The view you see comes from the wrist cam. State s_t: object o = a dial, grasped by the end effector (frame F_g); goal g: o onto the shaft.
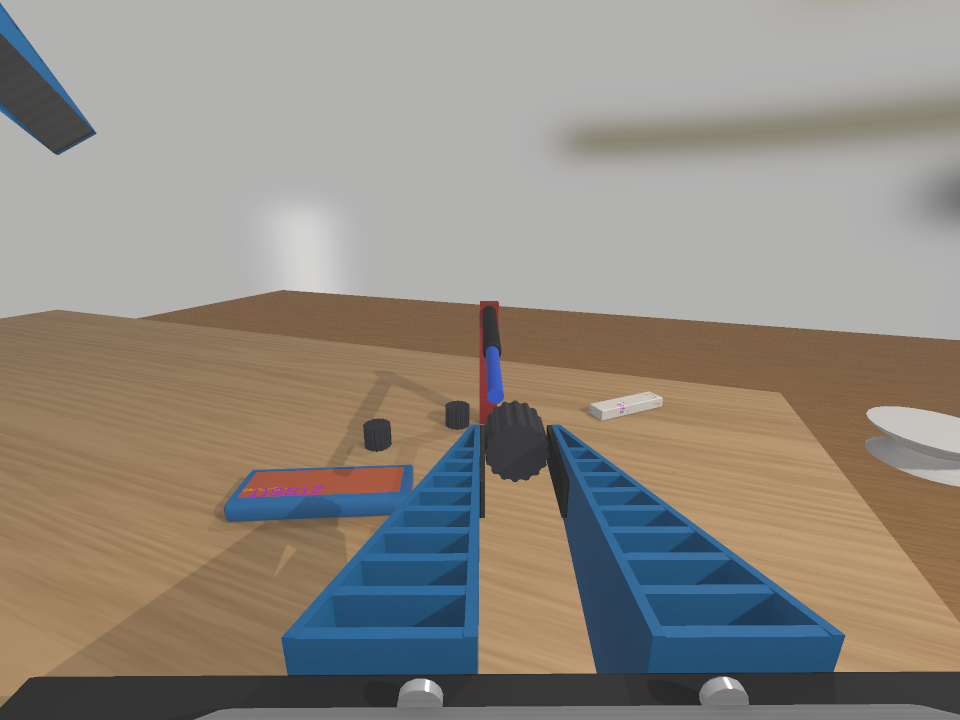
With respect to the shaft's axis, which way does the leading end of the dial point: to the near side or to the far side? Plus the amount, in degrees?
0°
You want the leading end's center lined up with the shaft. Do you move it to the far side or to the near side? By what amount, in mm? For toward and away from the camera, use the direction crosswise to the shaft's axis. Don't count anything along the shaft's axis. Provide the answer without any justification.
0.7 mm to the far side
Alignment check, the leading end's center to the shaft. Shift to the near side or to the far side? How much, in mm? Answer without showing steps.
0.7 mm to the far side
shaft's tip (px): (495, 396)
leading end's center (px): (513, 427)
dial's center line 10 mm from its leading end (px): (515, 442)
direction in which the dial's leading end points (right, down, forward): [-0.01, -0.30, 0.96]
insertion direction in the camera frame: [-0.01, -0.30, 0.96]
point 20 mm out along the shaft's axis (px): (497, 419)
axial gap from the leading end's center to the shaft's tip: 28.6 mm
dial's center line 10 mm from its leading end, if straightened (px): (515, 442)
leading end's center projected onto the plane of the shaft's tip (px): (508, 393)
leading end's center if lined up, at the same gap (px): (498, 430)
